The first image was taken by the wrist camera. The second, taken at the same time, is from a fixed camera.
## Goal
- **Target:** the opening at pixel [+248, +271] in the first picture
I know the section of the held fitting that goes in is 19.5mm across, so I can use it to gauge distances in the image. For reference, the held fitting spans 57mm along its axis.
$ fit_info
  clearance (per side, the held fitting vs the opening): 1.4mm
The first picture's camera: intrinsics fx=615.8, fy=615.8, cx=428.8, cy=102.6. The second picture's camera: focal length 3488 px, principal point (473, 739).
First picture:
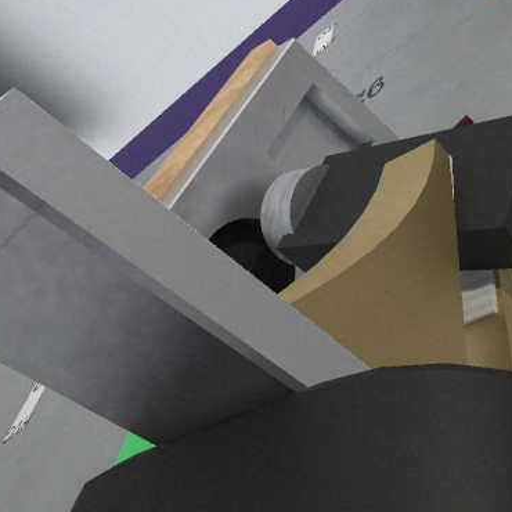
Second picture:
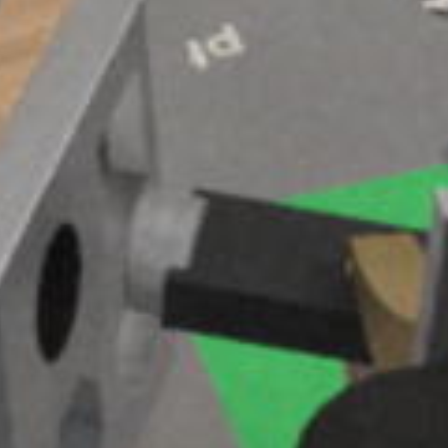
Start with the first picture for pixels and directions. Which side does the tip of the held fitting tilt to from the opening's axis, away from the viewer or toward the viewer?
Toward

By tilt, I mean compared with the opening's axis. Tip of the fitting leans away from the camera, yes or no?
No

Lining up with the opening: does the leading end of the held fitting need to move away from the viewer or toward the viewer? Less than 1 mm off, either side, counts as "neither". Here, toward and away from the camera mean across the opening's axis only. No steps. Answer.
Toward

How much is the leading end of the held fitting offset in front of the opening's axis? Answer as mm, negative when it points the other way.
-7
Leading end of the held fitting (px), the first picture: (297, 217)
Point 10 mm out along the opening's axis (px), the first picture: (272, 270)
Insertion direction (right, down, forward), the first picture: [-0.68, 0.22, 0.70]
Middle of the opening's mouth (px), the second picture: (58, 293)
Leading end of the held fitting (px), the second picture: (135, 249)
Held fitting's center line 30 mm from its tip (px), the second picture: (322, 283)
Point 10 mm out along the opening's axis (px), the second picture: (120, 302)
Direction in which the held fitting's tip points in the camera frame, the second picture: [-0.98, -0.18, 0.02]
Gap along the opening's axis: 9 mm
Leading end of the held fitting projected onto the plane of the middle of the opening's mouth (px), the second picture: (82, 241)
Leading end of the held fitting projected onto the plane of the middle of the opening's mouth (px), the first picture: (276, 221)
